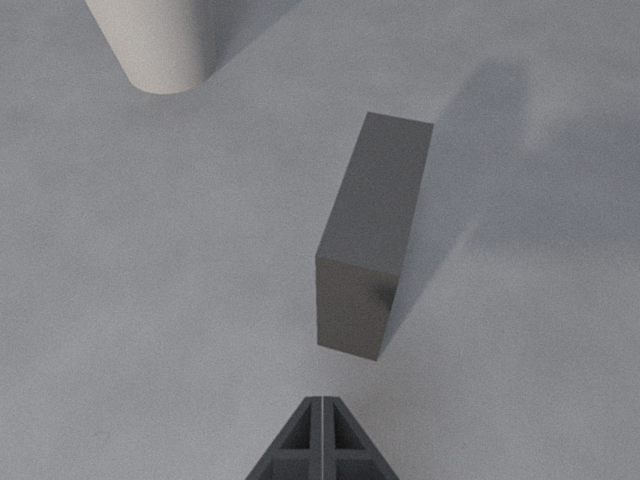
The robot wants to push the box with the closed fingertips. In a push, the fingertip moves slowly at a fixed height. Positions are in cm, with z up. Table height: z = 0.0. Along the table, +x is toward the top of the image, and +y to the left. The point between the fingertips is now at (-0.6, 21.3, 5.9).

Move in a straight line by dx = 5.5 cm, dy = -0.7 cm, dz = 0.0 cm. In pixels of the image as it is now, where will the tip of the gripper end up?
(344, 239)

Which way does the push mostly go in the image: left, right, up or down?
up

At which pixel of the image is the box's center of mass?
(372, 241)

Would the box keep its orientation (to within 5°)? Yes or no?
No

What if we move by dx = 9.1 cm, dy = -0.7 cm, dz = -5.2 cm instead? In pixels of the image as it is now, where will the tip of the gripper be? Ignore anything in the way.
(337, 242)

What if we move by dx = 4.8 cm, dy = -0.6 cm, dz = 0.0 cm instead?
(340, 259)

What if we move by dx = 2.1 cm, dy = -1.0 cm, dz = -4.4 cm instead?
(349, 392)

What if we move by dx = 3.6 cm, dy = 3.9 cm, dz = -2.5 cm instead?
(205, 329)

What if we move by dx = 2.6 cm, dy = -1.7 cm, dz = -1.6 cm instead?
(379, 347)

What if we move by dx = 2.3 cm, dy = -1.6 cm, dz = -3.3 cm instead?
(371, 376)

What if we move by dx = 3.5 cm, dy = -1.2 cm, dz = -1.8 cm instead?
(359, 321)
